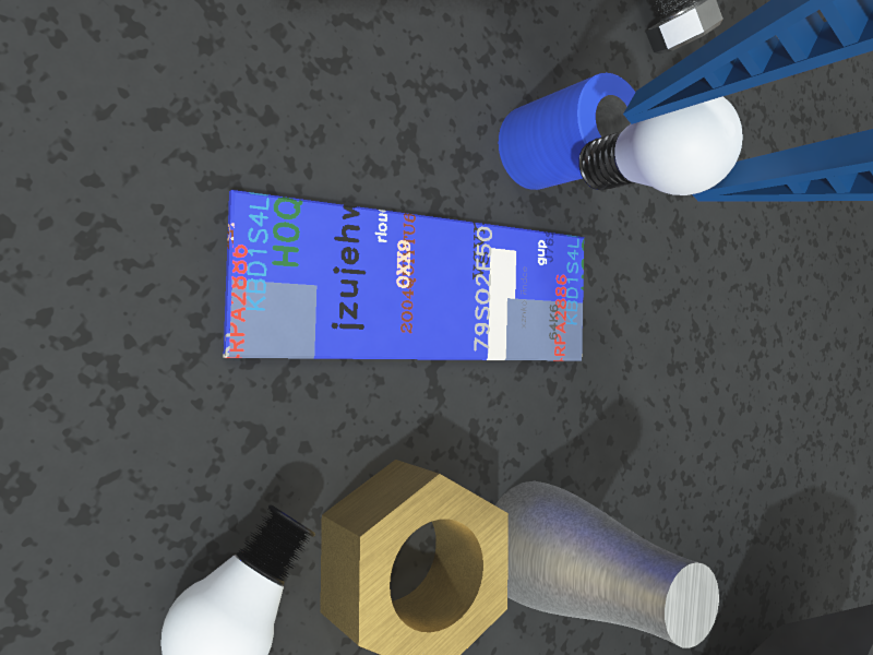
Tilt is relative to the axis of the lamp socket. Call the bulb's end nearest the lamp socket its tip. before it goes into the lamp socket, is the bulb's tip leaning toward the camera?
no

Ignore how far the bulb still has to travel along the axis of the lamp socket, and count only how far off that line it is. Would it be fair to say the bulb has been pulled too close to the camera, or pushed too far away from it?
pulled

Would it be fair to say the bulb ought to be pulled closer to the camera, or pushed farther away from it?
pushed

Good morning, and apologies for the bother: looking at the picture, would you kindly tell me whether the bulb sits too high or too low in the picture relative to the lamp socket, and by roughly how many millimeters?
Too low, by 8.9 mm

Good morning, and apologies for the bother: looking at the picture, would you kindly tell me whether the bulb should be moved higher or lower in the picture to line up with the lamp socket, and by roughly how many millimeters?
Higher, by 8.9 mm
